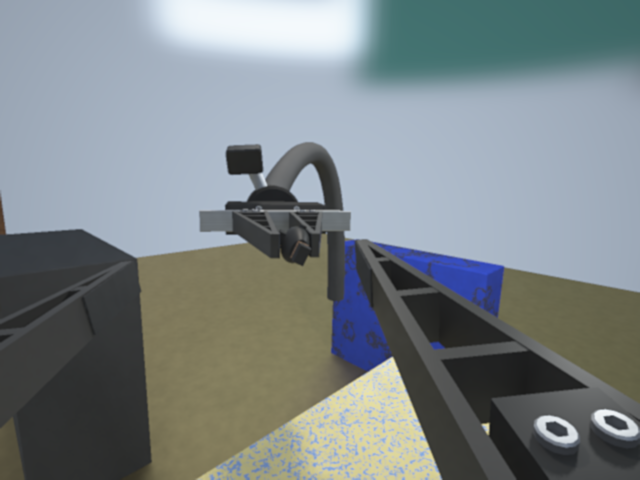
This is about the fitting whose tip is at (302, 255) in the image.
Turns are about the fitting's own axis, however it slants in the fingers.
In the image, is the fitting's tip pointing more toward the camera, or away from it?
Toward
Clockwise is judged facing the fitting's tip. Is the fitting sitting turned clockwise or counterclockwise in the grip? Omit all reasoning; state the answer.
Clockwise
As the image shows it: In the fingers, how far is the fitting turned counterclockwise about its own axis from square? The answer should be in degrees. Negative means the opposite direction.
-25.2
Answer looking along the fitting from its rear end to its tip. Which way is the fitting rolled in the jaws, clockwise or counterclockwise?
Counterclockwise
